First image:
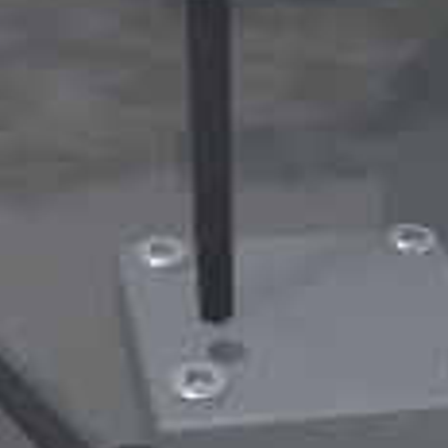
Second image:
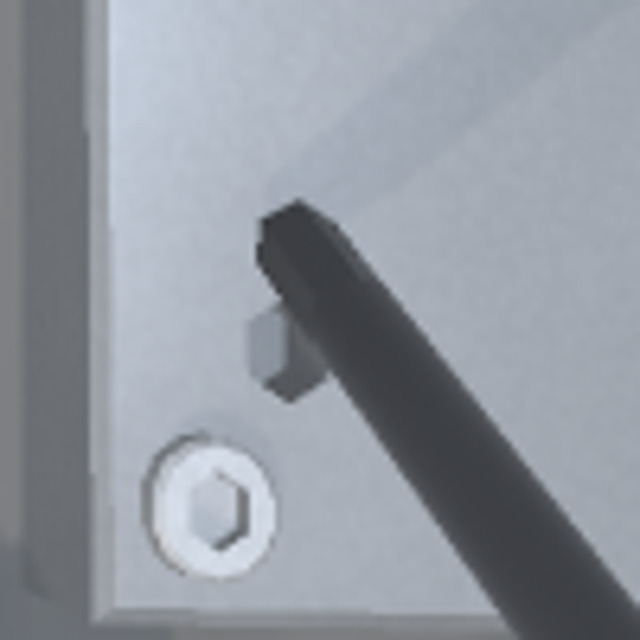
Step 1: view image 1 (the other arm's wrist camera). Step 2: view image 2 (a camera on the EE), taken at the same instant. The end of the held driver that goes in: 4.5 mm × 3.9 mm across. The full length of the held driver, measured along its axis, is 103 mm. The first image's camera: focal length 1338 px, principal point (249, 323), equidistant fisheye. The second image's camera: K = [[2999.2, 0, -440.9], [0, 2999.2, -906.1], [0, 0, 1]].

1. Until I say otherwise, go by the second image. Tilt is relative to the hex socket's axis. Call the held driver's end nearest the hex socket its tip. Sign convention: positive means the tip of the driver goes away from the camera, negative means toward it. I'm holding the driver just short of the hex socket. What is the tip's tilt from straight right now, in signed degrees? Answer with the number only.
5

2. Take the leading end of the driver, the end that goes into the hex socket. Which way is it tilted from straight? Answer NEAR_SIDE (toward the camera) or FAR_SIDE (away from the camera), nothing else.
FAR_SIDE

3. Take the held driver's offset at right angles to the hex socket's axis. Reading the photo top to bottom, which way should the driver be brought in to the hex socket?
Toward the bottom

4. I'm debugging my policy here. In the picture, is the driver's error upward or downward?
Upward

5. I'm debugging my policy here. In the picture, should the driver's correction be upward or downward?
Downward

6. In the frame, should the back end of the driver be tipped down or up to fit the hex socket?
up

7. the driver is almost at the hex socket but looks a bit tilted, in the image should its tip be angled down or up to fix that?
its tip should be angled down.
